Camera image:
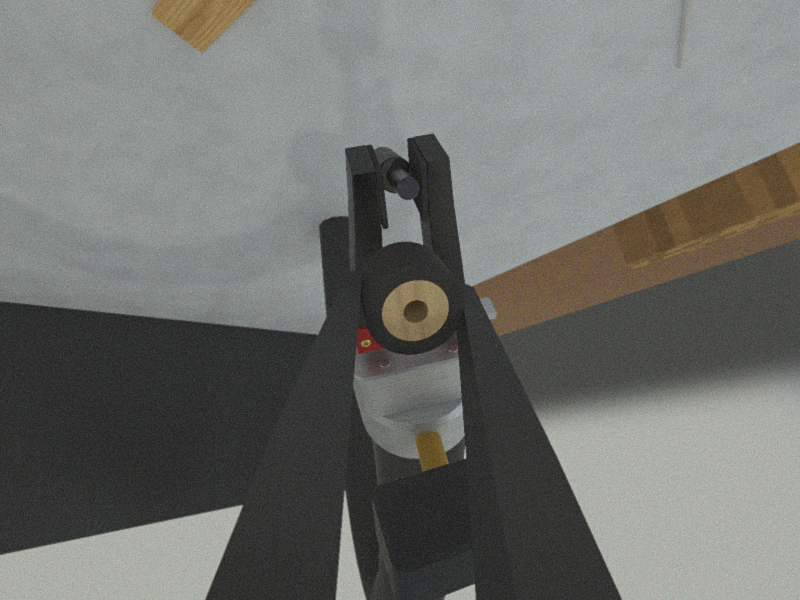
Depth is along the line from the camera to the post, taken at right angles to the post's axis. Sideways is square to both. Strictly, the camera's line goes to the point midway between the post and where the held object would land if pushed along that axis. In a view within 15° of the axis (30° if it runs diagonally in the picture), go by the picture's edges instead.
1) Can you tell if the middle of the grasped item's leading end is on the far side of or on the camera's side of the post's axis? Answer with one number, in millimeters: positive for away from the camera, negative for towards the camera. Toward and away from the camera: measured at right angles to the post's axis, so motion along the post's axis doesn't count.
26
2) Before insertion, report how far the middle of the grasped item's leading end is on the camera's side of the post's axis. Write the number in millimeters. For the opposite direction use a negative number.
-26
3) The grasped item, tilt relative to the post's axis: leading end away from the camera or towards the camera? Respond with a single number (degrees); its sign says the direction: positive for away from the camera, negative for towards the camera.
-1
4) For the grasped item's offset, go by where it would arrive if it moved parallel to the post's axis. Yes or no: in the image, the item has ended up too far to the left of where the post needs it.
Yes
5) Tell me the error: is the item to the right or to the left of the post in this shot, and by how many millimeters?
To the left, 17 millimeters
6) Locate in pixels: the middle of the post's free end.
(408, 189)
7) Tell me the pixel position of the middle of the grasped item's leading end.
(402, 283)
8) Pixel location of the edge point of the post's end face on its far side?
(413, 197)
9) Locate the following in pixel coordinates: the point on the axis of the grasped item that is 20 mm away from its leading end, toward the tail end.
(414, 309)
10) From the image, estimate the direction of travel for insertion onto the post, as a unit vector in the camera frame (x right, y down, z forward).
[-0.16, -0.43, 0.89]
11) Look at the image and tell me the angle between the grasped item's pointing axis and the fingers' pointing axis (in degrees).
26°
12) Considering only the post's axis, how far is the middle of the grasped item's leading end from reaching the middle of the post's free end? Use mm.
3 mm
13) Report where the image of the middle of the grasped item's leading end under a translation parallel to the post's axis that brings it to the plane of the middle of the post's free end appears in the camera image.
(401, 280)
